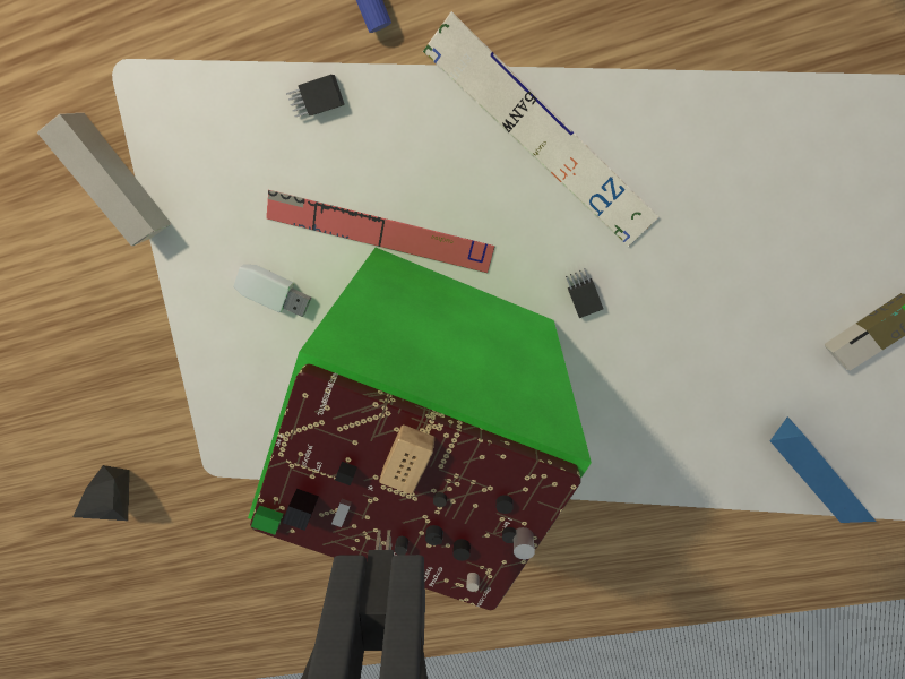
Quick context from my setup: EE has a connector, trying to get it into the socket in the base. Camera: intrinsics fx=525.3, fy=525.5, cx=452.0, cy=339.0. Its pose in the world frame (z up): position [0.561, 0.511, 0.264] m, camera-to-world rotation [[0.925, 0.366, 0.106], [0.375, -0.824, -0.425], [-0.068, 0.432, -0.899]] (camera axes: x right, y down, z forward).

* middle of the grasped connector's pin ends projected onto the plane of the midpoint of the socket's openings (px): (404, 463)
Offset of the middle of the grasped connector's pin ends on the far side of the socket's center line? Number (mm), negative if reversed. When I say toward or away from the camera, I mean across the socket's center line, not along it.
-1.9
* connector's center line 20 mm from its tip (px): (376, 615)
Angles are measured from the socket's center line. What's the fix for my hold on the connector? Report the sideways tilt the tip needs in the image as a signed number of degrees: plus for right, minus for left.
5.1°
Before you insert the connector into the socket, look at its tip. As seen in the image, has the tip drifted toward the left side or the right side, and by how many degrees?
The left side, 5.1 degrees
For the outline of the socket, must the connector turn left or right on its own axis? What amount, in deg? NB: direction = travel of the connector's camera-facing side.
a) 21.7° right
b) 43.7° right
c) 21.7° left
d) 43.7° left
a
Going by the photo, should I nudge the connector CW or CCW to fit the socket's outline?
Nudge it 21.7° CW.
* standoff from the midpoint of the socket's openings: 33.5 mm
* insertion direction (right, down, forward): [0.07, -0.43, 0.90]
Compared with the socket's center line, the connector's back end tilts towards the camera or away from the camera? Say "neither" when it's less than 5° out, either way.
neither
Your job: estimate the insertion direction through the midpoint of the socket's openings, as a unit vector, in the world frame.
[0.00, 0.00, -1.00]
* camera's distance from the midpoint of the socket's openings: 17.6 cm
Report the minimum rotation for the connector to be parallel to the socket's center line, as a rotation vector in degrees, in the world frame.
[-1, -5, 0]
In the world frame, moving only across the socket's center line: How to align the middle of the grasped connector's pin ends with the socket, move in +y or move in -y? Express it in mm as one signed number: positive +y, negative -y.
-1.8
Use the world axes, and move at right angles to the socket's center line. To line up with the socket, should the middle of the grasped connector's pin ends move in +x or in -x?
+x
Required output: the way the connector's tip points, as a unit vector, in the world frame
[-0.09, 0.01, -1.00]
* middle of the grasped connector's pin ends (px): (385, 544)
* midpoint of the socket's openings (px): (405, 468)
